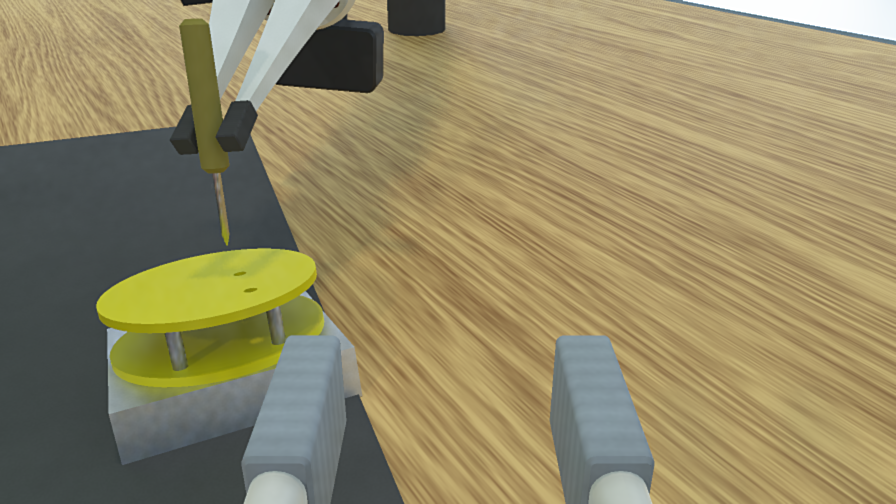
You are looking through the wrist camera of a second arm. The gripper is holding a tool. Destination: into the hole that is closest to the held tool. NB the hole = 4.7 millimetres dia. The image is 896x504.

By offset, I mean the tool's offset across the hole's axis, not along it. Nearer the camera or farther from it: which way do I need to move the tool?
Nearer the camera.
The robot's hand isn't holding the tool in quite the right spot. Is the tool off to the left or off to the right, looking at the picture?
It's off to the left.
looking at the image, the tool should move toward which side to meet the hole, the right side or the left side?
the right side
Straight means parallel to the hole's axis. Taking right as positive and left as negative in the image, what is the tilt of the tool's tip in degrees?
-2°
